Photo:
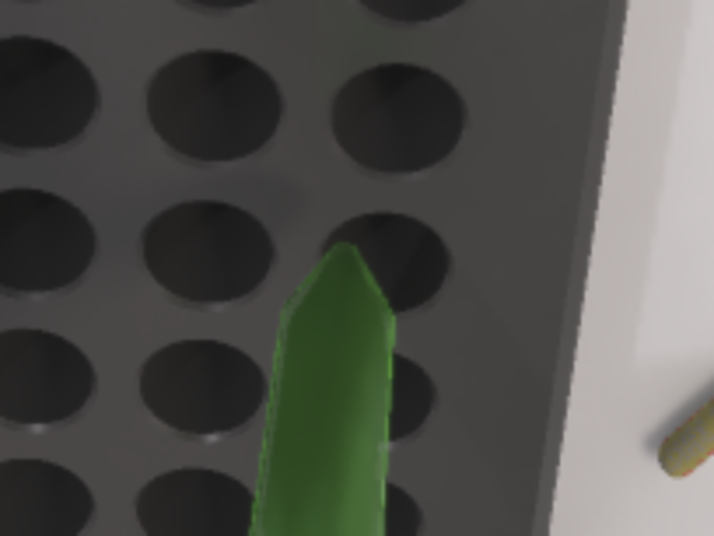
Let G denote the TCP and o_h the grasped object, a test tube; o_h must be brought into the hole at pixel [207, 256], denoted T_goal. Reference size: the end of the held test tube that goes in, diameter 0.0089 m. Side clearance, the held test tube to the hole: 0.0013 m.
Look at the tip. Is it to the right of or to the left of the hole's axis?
Right
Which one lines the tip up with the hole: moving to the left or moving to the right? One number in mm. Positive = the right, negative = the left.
-11
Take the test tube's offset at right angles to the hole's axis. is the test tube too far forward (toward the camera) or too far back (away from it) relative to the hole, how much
too far forward, 10 mm
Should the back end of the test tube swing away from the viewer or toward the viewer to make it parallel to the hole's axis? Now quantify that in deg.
0°
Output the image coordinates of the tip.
x=344, y=252
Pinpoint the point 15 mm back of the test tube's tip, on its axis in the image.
x=330, y=392
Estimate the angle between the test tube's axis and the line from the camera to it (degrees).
41
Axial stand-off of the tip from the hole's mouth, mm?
8 mm
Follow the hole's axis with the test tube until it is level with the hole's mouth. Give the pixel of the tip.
x=350, y=185
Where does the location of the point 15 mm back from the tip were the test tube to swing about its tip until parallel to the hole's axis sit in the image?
x=330, y=392
